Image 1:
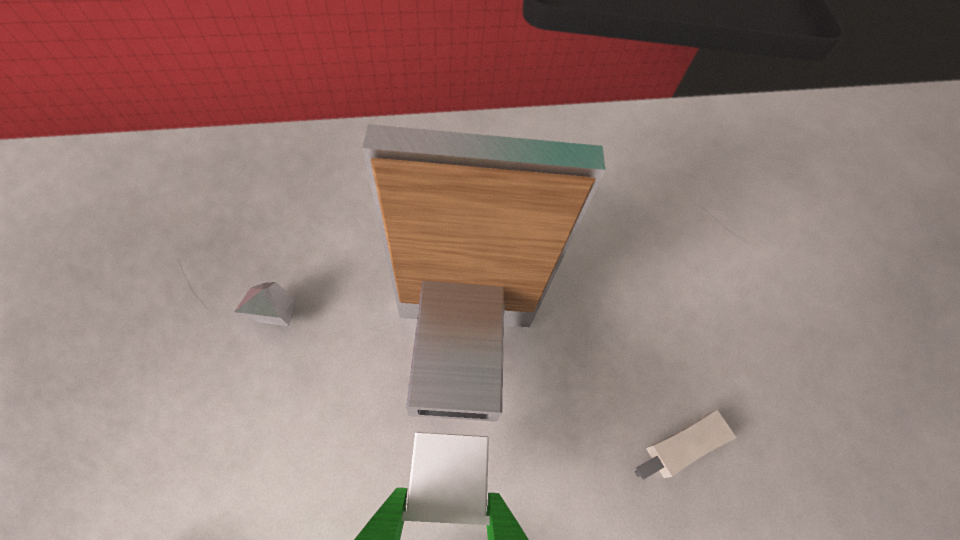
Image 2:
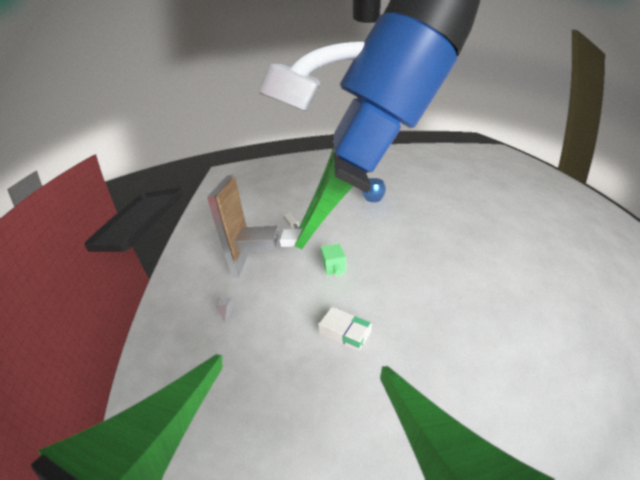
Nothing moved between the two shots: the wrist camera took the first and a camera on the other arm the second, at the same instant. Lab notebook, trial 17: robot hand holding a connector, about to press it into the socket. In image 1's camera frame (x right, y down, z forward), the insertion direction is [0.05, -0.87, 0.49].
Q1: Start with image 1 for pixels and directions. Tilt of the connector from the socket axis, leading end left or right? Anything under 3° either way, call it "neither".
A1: neither
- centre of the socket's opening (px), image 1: (453, 414)
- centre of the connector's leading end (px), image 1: (452, 435)
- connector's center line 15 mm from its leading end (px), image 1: (447, 495)
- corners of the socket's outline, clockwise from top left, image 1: (417, 409), (490, 414), (488, 419), (418, 414)
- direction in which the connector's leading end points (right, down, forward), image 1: [0.05, -0.87, 0.49]
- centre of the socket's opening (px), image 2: (276, 238)
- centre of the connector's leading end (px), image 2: (282, 237)
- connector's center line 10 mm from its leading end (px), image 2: (292, 237)
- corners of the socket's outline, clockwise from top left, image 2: (277, 229), (278, 235), (275, 247), (274, 240)
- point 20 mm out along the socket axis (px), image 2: (296, 237)
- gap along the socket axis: 5.9 mm
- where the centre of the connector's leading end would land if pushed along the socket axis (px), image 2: (276, 238)
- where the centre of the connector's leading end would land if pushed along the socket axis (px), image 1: (453, 414)
